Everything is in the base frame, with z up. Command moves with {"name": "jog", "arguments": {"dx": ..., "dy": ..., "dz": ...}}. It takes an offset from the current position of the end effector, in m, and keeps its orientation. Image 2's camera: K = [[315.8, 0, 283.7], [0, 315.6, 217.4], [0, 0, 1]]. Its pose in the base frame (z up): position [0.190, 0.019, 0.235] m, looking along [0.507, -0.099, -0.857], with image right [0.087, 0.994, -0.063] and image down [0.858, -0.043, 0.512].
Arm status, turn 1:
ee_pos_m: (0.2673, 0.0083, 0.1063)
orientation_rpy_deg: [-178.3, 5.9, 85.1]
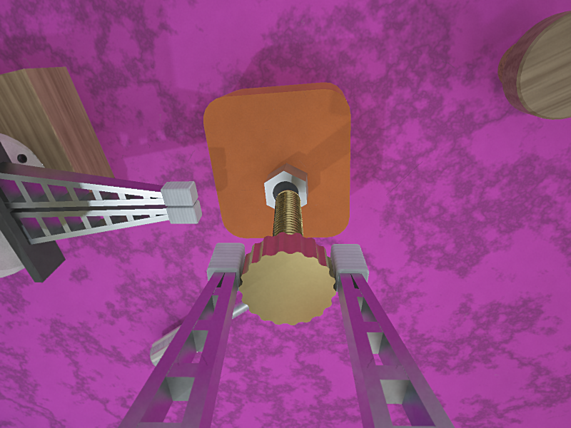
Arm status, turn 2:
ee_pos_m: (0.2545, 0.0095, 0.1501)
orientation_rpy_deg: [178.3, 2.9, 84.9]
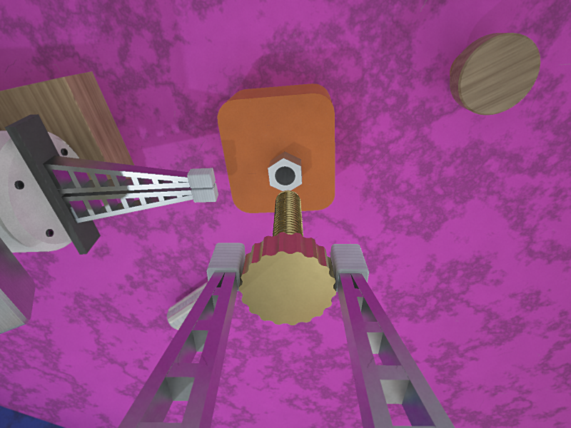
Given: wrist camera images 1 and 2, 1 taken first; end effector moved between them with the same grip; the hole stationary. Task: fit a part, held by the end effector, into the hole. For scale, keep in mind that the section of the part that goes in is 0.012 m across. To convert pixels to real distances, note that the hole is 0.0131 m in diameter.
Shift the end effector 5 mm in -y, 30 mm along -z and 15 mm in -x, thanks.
{"name": "jog", "arguments": {"dx": -0.0150, "dy": -0.0050, "dz": -0.0300}}
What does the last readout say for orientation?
[178.3, 2.9, 84.9]
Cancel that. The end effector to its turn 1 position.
{"name": "jog", "arguments": {"dx": 0.0128, "dy": -0.0012, "dz": -0.0438}}
